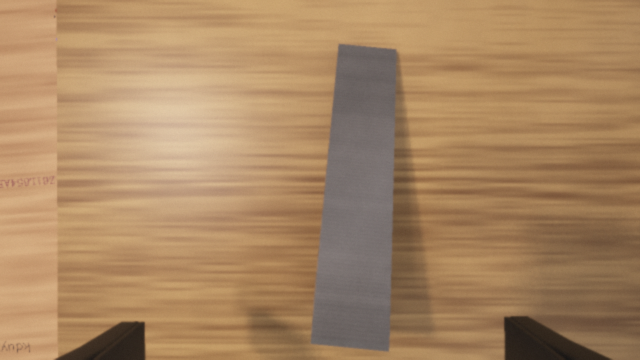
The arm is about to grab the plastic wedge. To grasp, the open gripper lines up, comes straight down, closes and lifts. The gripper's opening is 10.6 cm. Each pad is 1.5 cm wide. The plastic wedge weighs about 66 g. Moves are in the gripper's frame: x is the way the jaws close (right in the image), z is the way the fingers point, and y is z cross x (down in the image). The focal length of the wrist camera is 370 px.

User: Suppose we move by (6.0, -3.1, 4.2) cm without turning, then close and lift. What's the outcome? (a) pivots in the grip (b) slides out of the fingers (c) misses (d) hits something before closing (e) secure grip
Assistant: d
